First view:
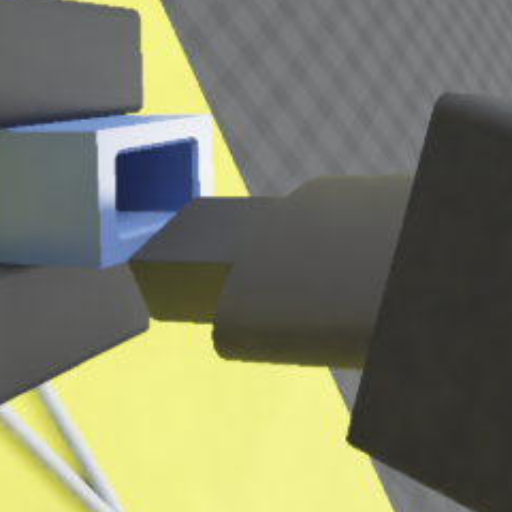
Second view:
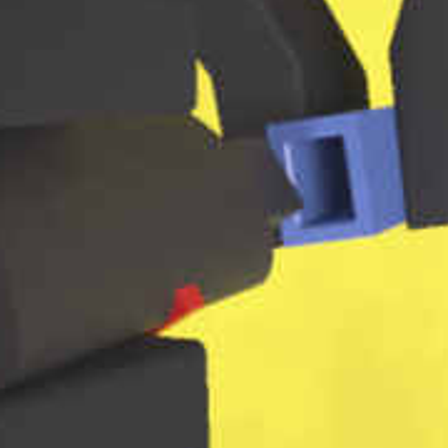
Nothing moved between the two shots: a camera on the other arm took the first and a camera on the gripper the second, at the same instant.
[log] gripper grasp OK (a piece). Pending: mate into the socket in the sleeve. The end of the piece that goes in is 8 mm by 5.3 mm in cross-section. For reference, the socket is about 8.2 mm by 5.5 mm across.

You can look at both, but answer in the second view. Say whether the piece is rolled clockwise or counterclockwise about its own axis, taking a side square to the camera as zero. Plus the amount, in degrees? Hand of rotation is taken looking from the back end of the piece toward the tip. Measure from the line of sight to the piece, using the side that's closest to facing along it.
Counterclockwise, 20 degrees
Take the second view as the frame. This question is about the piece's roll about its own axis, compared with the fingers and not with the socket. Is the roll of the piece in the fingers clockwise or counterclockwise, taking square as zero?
Counterclockwise
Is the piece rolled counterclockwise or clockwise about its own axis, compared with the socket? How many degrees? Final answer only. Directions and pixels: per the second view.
Counterclockwise, 24 degrees
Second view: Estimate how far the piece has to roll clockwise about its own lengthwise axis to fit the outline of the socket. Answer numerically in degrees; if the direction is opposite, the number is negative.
24
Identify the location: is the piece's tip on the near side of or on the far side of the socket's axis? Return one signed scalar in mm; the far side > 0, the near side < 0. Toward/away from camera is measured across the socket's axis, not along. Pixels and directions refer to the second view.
5.0
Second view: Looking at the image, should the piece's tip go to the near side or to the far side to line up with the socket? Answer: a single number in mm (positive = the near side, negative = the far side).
5.0
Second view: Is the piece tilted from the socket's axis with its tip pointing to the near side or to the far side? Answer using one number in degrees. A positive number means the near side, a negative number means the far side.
-1
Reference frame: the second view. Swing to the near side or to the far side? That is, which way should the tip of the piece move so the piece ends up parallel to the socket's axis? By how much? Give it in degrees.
Near side, 1 degree
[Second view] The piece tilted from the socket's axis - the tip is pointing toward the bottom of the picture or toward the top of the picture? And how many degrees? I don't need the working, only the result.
Down, 1 degree
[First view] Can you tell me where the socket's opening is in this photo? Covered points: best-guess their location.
(160, 185)
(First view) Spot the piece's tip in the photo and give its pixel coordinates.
(172, 256)
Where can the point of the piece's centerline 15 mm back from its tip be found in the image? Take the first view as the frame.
(354, 262)
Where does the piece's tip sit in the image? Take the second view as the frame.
(264, 185)
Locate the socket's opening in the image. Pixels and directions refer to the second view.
(320, 180)
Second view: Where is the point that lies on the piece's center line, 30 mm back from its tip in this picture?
(60, 230)
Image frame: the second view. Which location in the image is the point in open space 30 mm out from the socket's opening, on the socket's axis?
(129, 235)
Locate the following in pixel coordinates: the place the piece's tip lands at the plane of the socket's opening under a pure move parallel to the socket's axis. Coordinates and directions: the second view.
(270, 183)
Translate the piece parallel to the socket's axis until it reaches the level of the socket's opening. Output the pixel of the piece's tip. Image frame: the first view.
(158, 255)
